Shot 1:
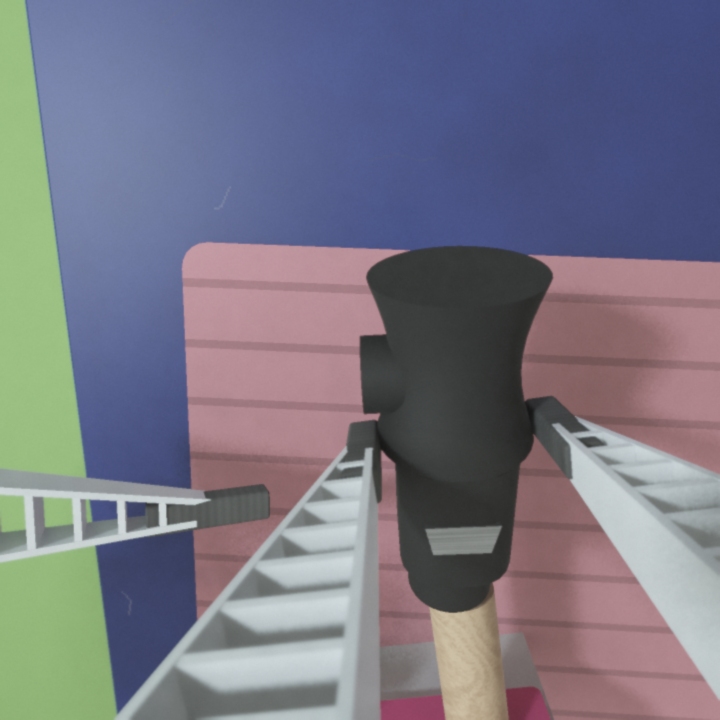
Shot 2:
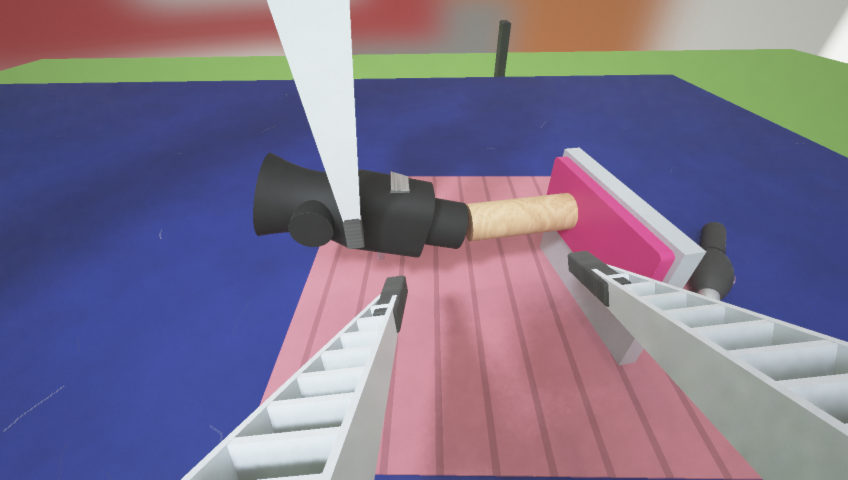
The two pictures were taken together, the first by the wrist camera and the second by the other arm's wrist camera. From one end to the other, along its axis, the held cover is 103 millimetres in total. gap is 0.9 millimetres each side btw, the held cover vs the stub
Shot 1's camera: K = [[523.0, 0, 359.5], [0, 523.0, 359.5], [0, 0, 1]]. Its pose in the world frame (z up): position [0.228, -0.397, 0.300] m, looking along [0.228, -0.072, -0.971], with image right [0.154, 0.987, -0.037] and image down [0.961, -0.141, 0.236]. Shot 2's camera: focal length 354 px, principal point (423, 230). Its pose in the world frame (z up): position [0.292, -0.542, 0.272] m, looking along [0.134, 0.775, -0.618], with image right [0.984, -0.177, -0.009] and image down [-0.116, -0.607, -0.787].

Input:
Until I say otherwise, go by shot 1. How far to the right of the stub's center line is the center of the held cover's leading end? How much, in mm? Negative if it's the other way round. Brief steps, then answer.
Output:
Leading end at (448, 576), stub at (460, 588)
Gap along the axis ≈ 5.4 mm
Pushed straight on, it lands at (450, 591)
Its miss has a component of 9.7 px left
Scale that way ≈ 3.1 px/mm
Offset = 9.7 / 3.1 = 3.1 mm
Final answer: -3.1
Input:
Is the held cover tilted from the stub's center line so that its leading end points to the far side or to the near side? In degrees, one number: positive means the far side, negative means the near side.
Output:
15
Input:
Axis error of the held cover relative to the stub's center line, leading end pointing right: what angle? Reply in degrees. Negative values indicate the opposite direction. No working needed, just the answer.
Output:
-6
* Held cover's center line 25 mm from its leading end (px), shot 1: (450, 520)
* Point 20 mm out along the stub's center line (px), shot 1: (453, 533)
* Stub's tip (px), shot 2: (467, 222)
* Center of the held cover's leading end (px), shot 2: (460, 225)
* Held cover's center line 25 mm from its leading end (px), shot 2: (416, 219)
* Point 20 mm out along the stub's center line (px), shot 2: (433, 226)
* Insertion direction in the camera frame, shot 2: [0.98, -0.12, 0.13]
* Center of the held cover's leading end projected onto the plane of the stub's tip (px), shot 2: (469, 224)
